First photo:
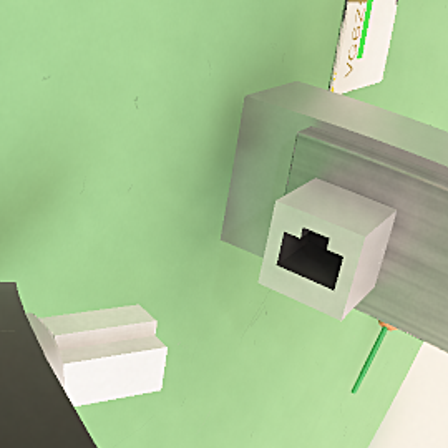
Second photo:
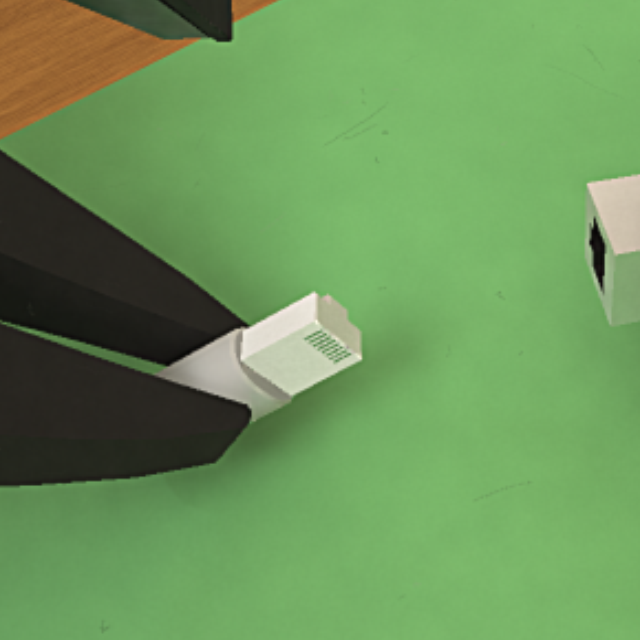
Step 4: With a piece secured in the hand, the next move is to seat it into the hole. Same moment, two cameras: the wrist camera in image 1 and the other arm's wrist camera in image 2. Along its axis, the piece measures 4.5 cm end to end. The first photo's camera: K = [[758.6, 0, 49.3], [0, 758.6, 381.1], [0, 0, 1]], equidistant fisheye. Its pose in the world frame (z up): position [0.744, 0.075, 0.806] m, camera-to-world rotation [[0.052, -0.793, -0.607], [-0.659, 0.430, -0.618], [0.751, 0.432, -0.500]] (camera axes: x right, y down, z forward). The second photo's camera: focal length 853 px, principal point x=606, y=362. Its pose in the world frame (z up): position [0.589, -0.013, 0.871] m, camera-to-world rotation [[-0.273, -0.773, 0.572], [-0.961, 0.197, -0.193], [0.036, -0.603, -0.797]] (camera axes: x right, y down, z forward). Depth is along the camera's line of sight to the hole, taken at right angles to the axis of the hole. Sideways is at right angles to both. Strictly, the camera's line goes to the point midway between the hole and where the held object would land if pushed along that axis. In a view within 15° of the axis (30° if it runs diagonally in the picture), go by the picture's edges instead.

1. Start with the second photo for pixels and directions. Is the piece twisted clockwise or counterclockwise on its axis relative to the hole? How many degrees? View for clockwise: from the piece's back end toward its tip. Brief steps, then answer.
Across its tip, its midline runs from x=315, y=305 to x=362, y=344
Matched to the hole, that would run from x=315, y=308 to x=361, y=342
So it's rolled about 5° counterclockwise
=> counterclockwise, 5°
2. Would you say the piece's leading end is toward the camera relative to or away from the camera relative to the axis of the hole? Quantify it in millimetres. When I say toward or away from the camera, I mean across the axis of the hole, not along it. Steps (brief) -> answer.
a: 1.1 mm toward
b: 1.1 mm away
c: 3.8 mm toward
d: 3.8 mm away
The second photo: tip at x=339, y=325, hole at x=598, y=256
The first photo: tip at x=144, y=348, hole at x=309, y=261
Let g be the gap along the axis, d the offset away from the second photo's camera, and s the offset downward in the second photo
s ≈ 3.6 mm
In the second photo it looks 43.8 mm out along the axis: 0.98 g + 0.21 d = 43.8
In the first photo it looks -4.3 mm across the axis (down is positive): -0.99 d - 0.15 s = -4.3
Solving: g = 43.9 mm, d = 3.8 mm
=> d
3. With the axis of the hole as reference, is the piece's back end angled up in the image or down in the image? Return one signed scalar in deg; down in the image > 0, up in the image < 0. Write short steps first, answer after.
Tip at x=339, y=325
20 mm back along its center line: x=242, y=377
If it were straight, that would be at x=211, y=349
The difference has a component of 34.6 px down in the image
At about 6.12 px/mm, that's 34.6 / 6.12 = 5.7 mm
Its back end leans asin(5.7 / 20) = 17° that way, so its tip points up in the image
=> 17
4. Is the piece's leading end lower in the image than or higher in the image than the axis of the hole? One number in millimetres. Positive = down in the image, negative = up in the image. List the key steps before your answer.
Tip at x=339, y=325, hole at x=598, y=256
Gap along the axis ≈ 44.0 mm
Pushed straight in, it lands at x=598, y=278
Its miss has a component of 21.4 px down in the image
Scale that way ≈ 5.87 px/mm
Offset = 21.4 / 5.87 = 3.6 mm
=> 3.6
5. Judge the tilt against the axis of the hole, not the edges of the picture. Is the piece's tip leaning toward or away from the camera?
It's leaning toward the camera.
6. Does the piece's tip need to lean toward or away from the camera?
It needs to lean away from the camera.
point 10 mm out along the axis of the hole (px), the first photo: x=285, y=279
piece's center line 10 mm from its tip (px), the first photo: x=78, y=358
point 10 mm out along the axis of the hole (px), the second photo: x=541, y=266
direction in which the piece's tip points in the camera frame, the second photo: [0.88, -0.43, -0.21]
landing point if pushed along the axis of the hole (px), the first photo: x=283, y=250
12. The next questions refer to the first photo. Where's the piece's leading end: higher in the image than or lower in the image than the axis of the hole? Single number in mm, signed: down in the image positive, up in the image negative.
-4.2
